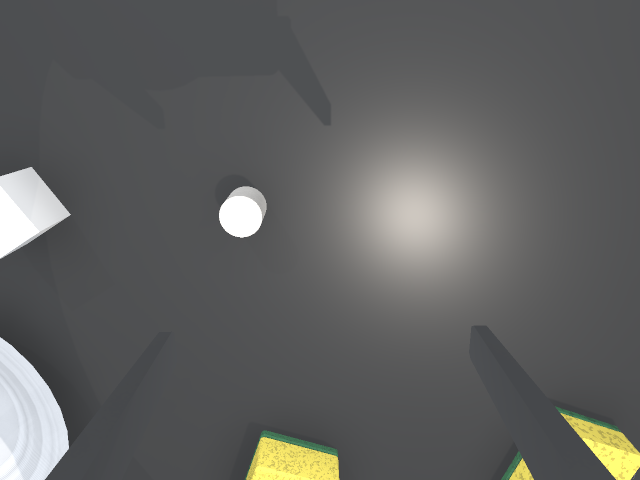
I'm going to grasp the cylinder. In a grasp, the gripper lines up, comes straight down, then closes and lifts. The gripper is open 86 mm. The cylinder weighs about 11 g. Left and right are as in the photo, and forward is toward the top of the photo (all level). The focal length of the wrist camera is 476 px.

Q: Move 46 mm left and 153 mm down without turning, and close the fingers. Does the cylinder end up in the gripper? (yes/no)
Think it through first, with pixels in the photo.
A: Open fingertips: [171, 210] and [315, 207]
Their height above the table: 14 mm
Way in: clear.
The fingers overlap it by 11 mm from their tips.
Width at the pads: 24 mm
Once gripped, the pads press on it head-on.
Weight: about 11 g
Center of mass: [243, 211], 2 mm horizontally from the middle of where it's gripped
The pads can hold that.
Answer: yes
